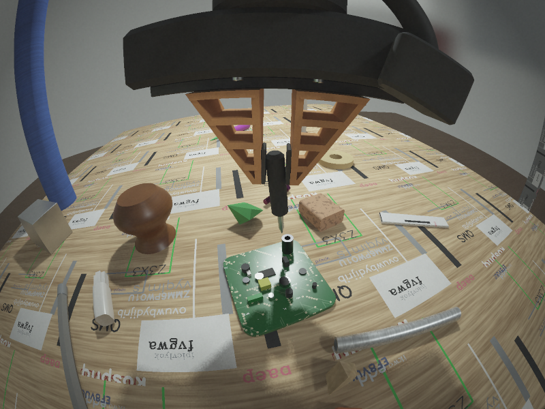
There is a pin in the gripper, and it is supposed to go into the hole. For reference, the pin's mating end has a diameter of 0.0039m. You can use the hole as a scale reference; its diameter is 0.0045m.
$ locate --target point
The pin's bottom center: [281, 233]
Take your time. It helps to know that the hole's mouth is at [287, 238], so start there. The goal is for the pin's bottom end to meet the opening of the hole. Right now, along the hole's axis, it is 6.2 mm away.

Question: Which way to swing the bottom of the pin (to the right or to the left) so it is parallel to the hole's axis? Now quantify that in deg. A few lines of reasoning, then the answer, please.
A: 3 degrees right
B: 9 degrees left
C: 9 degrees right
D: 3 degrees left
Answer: Bottom at [281, 233]
50 mm back along its center line: [275, 169]
If it were straight, that would be at [280, 168]
The difference has a component of 4.2 px to the left
At about 1.73 px/mm, that's 4.2 / 1.73 = 2.4 mm
Its upper end leans asin(2.4 / 50) = 3° that way, so its bottom points to the right
Answer: D

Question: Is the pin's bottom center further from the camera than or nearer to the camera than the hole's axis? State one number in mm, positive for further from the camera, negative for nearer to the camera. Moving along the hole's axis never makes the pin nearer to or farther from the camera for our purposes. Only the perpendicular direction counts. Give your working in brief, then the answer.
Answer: Bottom at [281, 233], hole at [287, 238]
Gap along the axis ≈ 6.2 mm
Pushed straight in, it lands at [282, 239]
Its miss has a component of 1.4 px nearer to the camera
Scale that way ≈ 0.94 px/mm
Offset = 1.4 / 0.94 = 1.5 mm
Answer: -1.5

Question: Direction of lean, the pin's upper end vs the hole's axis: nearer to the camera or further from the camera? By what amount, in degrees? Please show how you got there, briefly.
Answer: If it were straight, the pin would be seen about 48° from end-on
It's seen about 46° from end-on
Its upper end leans 48 - 46 = 2° nearer to the camera, so its bottom points further from the camera
Answer: Nearer, 2 degrees

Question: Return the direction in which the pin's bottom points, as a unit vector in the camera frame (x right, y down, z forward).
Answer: [0.09, 0.83, 0.55]
